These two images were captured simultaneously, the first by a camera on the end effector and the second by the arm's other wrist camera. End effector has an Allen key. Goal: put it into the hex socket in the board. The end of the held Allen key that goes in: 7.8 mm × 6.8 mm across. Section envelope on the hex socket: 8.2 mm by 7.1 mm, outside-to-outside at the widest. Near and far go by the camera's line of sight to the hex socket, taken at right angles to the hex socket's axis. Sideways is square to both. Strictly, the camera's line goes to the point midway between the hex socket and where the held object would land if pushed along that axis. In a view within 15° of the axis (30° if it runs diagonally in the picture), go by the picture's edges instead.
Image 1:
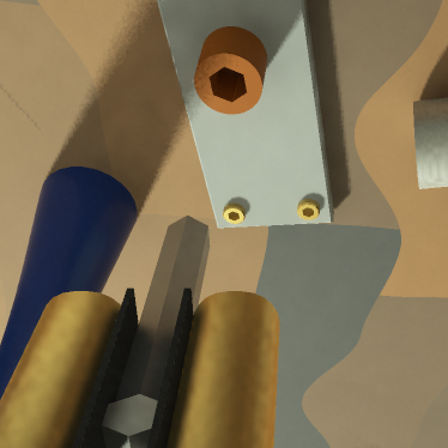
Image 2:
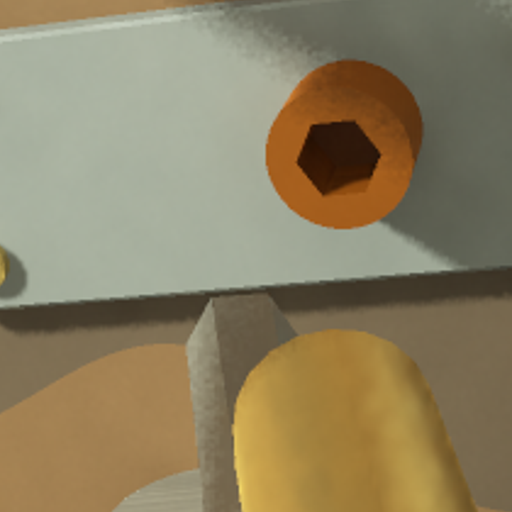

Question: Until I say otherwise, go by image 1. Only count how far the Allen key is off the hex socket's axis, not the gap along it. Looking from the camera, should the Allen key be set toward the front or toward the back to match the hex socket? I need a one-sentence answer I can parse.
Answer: It should be set toward the front.
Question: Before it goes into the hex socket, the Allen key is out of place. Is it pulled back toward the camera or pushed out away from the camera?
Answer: Pushed out
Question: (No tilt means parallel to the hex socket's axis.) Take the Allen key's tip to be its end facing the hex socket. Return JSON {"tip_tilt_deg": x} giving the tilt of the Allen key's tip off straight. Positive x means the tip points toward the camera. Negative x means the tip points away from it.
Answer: {"tip_tilt_deg": -15.9}
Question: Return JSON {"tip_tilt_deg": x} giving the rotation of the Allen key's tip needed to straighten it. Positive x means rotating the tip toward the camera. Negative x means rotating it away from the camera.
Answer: {"tip_tilt_deg": 15.9}
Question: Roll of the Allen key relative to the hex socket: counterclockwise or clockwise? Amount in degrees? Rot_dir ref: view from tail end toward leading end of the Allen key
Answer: Clockwise, 6.7°
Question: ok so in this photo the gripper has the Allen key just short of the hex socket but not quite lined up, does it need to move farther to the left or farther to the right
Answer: farther to the right
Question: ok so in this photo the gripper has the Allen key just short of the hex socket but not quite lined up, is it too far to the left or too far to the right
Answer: too far to the left
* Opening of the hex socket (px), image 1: x=228, y=84
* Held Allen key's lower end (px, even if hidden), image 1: x=189, y=235
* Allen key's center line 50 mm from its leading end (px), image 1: x=143, y=419
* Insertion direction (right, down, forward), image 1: [0.07, -0.77, 0.64]
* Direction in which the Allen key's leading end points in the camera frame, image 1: [0.00, -0.57, 0.82]
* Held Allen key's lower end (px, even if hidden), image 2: x=241, y=337
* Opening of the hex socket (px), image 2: x=338, y=158
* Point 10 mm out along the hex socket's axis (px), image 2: x=323, y=191
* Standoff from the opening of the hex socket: 45 mm
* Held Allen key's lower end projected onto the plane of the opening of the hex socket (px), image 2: x=332, y=149
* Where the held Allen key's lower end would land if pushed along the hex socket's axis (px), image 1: x=224, y=87
